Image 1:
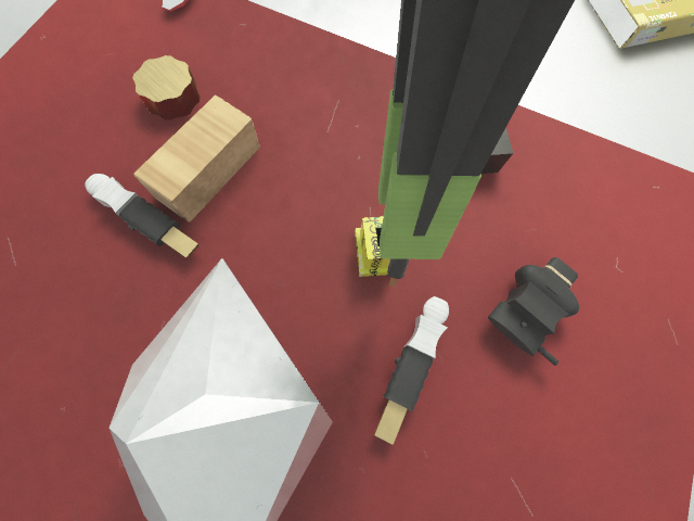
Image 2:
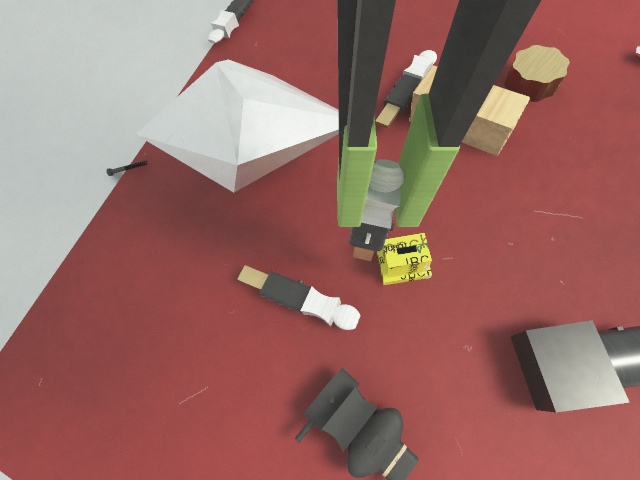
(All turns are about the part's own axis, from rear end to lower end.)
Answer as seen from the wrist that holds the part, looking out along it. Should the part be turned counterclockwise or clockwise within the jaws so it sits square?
counterclockwise
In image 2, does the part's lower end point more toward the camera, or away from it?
away
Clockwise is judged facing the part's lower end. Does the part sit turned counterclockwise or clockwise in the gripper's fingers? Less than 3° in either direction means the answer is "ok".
counterclockwise
